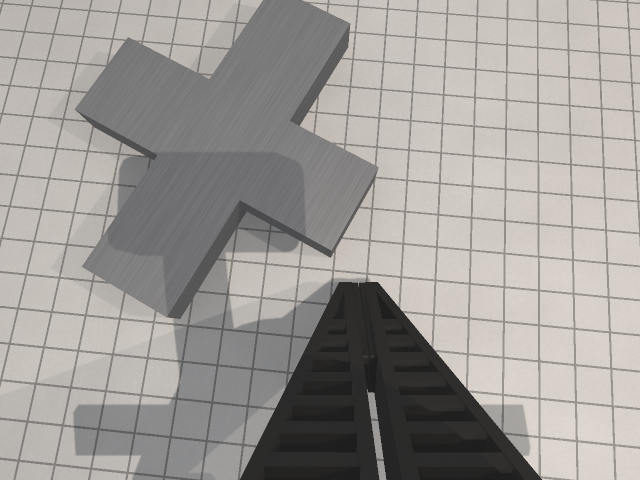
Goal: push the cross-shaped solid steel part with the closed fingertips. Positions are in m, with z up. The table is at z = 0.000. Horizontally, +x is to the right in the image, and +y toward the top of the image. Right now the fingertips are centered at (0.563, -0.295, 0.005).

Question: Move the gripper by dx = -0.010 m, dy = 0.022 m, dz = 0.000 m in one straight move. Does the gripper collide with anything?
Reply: Yes.
